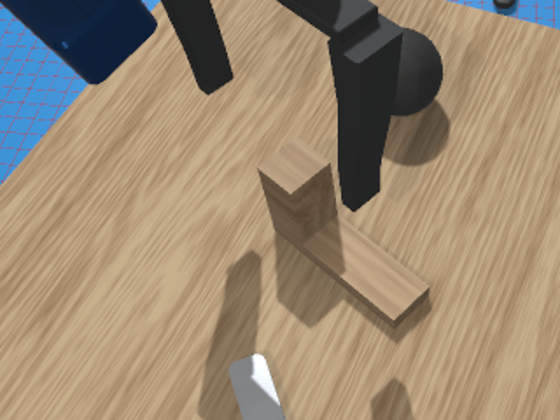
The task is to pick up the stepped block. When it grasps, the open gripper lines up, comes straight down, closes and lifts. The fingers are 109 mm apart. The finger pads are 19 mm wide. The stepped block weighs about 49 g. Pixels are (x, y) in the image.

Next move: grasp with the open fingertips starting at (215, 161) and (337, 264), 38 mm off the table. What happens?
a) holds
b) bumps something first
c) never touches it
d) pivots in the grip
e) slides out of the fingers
a
